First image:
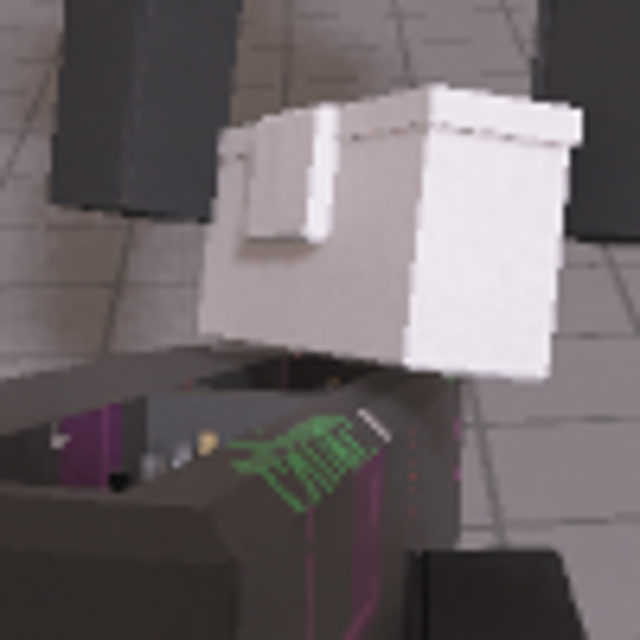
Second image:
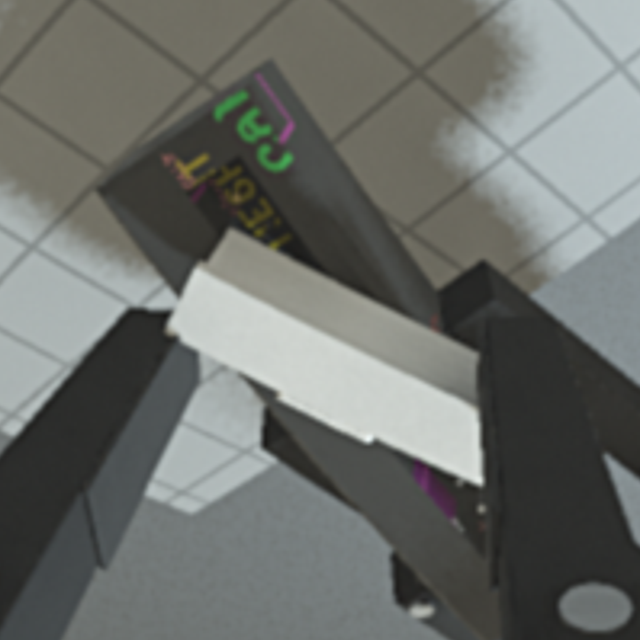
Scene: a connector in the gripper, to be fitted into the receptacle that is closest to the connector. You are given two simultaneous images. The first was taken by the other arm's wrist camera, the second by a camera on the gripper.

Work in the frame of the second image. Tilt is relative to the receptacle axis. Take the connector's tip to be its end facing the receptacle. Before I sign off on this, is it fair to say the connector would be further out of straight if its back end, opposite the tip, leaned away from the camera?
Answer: No

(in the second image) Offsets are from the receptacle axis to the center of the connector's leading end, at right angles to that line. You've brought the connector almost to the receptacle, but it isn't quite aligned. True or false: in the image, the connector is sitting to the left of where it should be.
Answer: False

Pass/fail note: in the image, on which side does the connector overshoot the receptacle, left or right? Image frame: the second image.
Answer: Right

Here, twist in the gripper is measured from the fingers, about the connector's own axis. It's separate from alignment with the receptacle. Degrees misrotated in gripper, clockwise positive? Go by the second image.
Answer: +28°

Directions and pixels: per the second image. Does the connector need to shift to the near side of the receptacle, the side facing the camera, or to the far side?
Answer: near

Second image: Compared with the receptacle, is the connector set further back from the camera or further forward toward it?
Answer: Further back

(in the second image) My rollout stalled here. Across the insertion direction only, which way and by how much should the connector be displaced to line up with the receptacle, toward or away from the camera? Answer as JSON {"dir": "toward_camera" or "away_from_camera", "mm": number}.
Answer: {"dir": "toward_camera", "mm": 1}

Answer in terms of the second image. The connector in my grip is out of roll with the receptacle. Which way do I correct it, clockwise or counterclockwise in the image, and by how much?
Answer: Clockwise, by 28°.
